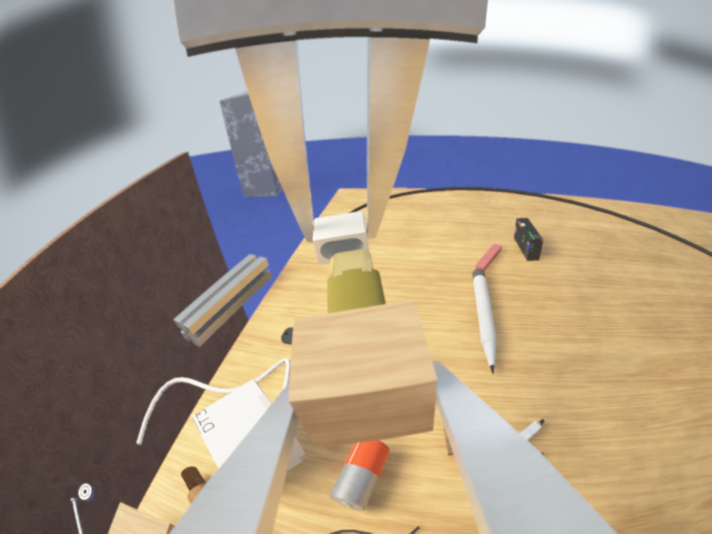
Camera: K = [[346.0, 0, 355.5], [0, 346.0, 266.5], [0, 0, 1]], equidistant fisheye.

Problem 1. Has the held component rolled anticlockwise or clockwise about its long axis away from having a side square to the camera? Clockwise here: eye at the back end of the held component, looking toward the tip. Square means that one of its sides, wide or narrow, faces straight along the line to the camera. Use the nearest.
anticlockwise
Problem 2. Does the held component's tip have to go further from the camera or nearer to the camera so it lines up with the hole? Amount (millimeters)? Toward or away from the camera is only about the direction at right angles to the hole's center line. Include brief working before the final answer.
Tip at (351, 257), hole at (342, 248)
Gap along the axis ≈ 8.6 mm
Pushed straight in, it lands at (350, 249)
Its miss has a component of 0.9 px further from the camera
Scale that way ≈ 1.4 px/mm
Offset = 0.9 / 1.4 = 0.6 mm
So: nearer, 0.6 mm
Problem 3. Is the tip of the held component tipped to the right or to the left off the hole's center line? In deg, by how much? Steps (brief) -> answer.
Tip at (351, 257)
50 mm back along its center line: (358, 321)
If it were straight, that would be at (356, 323)
The difference has a component of 1.5 px to the right
At about 2.2 px/mm, that's 1.5 / 2.2 = 0.7 mm
Its back end leans asin(0.7 / 50) = 1° that way, so its tip points to the left
So: left, 1°
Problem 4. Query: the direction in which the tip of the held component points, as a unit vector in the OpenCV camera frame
[-0.07, -0.60, 0.80]
